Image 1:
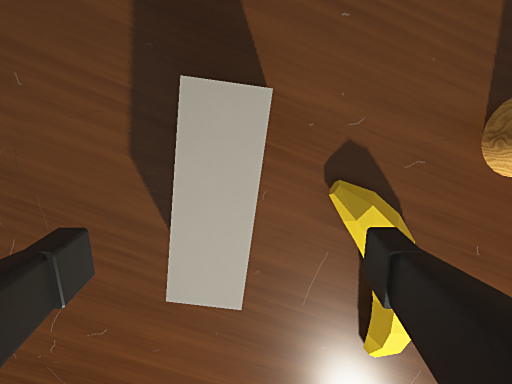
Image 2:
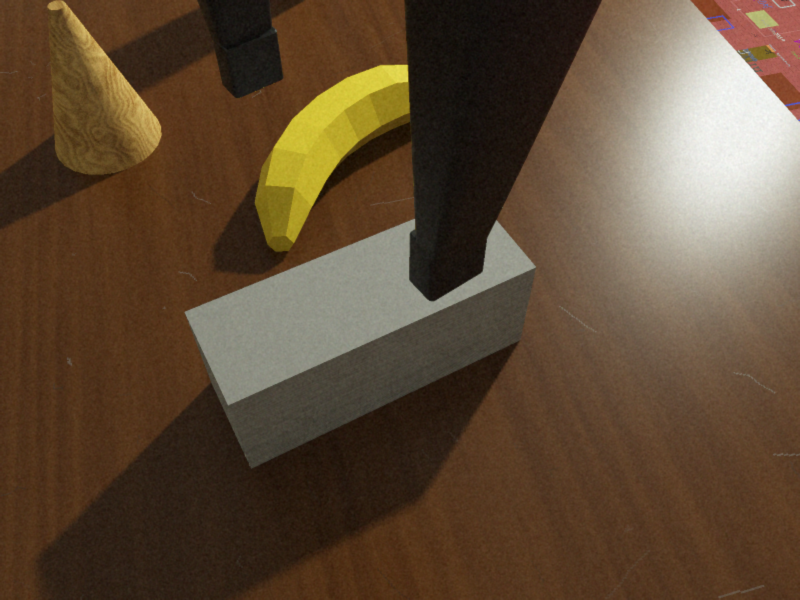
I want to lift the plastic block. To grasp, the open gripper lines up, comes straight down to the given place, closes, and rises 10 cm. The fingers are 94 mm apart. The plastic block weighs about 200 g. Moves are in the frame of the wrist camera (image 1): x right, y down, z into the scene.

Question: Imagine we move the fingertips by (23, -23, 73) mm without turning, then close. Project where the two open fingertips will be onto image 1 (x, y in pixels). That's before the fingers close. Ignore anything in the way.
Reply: (197, 187) and (359, 187)

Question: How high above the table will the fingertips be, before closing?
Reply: 18 mm

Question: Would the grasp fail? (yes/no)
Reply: yes

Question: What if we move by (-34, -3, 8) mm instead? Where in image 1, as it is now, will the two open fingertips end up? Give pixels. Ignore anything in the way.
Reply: (13, 240) and (265, 239)

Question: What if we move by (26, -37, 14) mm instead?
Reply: (177, 151) and (418, 150)
